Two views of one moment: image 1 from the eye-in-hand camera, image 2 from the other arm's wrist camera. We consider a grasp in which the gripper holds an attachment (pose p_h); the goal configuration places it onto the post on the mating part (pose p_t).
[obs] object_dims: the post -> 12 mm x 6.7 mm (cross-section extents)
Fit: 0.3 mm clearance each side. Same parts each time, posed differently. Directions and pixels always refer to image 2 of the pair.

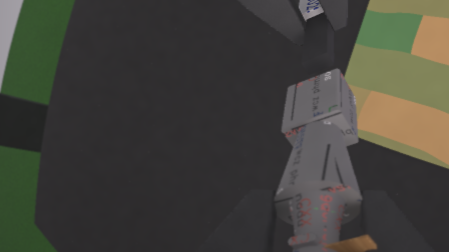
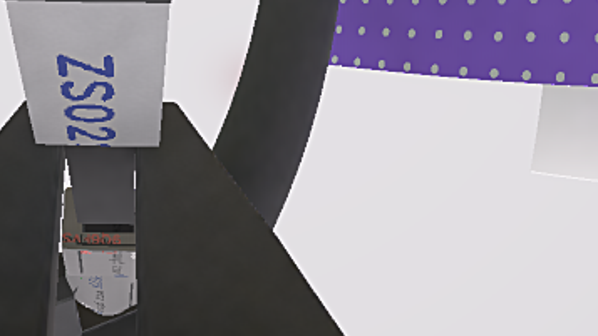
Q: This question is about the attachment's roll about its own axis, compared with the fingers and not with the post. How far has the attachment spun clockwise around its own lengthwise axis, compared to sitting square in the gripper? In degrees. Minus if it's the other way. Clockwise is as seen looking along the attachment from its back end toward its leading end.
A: -25

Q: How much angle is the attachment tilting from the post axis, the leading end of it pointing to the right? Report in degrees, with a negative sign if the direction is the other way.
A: 2

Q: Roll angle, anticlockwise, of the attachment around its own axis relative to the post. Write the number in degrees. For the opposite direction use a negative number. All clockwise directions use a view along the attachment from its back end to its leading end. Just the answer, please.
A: 0

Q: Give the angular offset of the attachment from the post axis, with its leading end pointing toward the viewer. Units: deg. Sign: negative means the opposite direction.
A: 2

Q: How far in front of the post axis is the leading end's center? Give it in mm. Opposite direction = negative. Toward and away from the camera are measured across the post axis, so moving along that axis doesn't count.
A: -4.2

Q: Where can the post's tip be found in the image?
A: [106, 210]

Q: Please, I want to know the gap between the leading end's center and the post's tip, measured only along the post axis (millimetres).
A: 15.8 mm

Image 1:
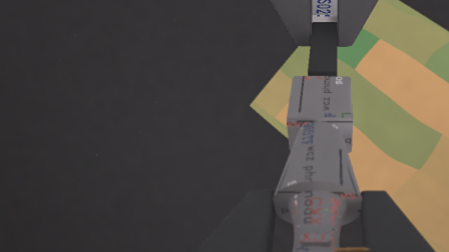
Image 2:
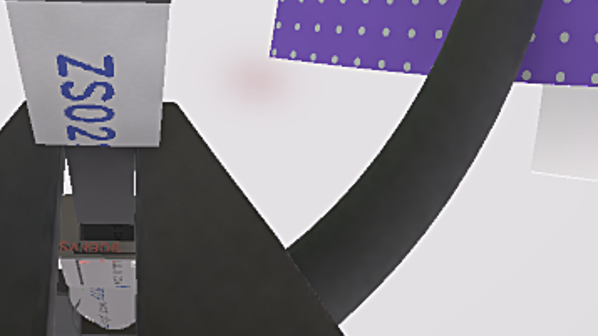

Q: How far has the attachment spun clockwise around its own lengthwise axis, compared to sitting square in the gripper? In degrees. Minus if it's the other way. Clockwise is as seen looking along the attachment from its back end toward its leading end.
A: 0

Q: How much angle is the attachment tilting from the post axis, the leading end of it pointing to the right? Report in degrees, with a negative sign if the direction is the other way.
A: 0

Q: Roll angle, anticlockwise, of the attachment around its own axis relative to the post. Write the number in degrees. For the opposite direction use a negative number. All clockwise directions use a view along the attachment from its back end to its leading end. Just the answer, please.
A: 0

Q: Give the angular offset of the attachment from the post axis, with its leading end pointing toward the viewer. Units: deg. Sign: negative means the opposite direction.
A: 0

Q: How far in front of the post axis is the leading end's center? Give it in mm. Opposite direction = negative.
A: 0.0

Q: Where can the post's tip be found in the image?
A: [106, 210]

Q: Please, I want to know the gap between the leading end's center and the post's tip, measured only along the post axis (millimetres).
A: 10.2 mm

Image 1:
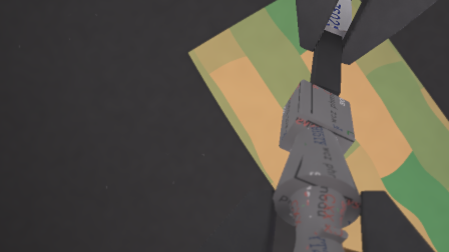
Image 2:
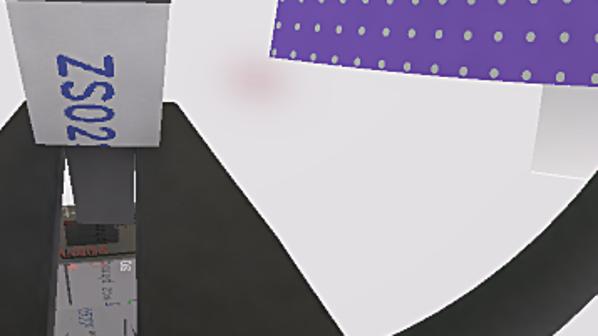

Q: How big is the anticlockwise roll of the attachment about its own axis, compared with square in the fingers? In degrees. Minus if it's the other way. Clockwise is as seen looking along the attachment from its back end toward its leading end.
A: -31

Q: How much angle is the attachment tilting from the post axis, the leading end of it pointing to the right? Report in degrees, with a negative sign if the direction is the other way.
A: 2

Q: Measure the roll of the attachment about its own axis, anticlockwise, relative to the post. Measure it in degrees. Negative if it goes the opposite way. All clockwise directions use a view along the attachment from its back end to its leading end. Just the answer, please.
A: -7

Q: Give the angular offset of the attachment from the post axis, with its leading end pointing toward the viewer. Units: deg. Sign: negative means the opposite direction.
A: -11

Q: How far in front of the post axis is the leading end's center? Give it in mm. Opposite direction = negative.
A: 0.8

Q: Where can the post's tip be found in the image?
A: [106, 210]

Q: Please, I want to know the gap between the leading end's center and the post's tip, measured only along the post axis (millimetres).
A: 10.6 mm

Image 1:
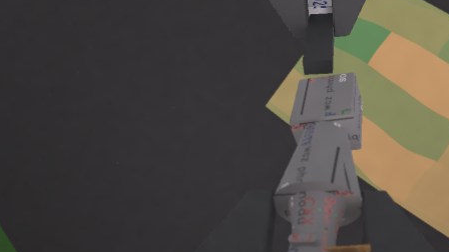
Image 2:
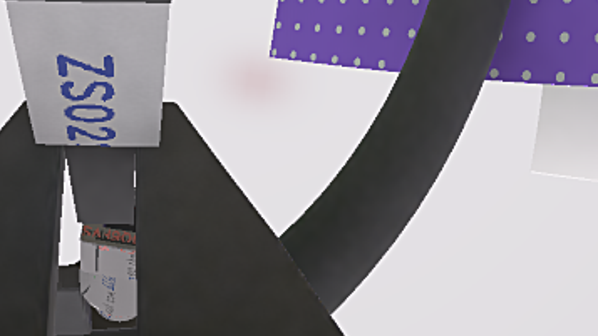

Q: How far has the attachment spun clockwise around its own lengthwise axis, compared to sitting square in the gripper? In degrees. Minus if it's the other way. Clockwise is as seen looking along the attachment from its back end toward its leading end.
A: -13

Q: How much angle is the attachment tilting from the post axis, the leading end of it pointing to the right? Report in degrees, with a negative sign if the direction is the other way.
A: 3

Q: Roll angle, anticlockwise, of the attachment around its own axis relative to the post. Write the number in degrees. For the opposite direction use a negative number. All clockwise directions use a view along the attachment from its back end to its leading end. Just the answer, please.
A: 8

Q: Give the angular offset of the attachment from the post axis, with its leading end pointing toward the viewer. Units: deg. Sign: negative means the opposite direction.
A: 0

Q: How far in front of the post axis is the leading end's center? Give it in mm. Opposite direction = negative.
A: -3.2

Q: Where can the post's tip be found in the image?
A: [106, 210]

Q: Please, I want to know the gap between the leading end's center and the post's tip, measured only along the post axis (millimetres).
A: 13.0 mm
